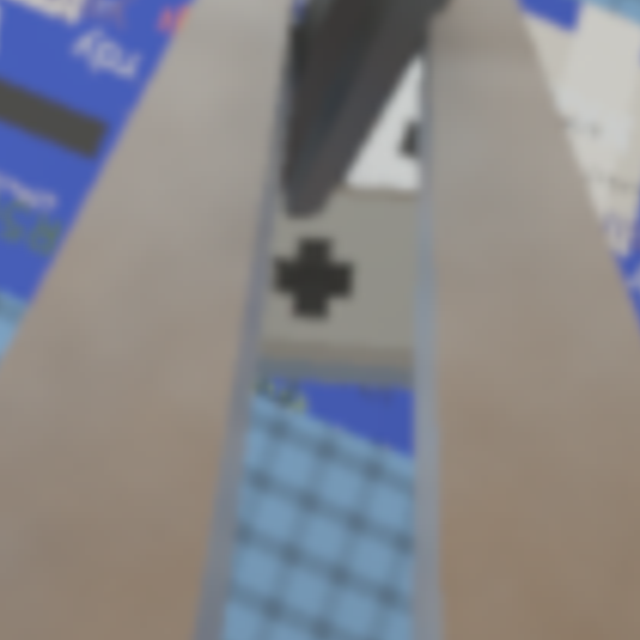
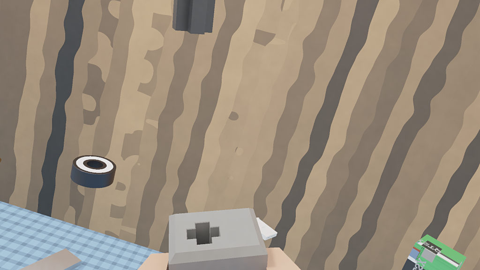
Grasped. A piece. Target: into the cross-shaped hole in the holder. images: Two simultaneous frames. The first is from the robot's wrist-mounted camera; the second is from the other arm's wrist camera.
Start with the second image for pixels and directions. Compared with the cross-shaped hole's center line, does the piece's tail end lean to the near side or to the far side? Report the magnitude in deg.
far side, 1°
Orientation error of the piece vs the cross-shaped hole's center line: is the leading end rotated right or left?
left
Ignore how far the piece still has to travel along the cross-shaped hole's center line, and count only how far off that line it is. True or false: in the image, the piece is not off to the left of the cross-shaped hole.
False
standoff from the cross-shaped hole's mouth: 53 mm
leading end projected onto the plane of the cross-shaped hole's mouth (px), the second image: (199,234)
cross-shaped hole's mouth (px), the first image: (312,277)
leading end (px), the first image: (296,172)
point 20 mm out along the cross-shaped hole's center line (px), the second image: (201,167)
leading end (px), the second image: (192,30)
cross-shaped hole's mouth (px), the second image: (203,232)
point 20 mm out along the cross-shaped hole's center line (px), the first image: (312,241)
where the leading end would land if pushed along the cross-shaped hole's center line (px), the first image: (301,284)
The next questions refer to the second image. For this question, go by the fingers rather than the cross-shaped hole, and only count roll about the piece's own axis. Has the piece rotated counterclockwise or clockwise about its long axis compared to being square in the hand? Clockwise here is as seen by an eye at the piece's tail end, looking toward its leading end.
counterclockwise
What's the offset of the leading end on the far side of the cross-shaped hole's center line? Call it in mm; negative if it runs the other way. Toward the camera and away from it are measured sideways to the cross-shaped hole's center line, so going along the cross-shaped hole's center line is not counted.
-1
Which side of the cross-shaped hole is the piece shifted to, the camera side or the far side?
The camera side, 1 mm.
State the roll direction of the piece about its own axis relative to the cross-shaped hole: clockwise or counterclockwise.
counterclockwise
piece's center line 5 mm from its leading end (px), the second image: (194,4)
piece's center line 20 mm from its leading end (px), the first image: (325,111)
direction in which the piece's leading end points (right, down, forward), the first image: [-0.11, 0.39, 0.91]
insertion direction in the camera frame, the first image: [0.00, 0.39, 0.92]
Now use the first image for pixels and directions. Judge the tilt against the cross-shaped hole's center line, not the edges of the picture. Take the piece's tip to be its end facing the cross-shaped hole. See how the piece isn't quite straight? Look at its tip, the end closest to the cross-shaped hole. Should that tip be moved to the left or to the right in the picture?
Right
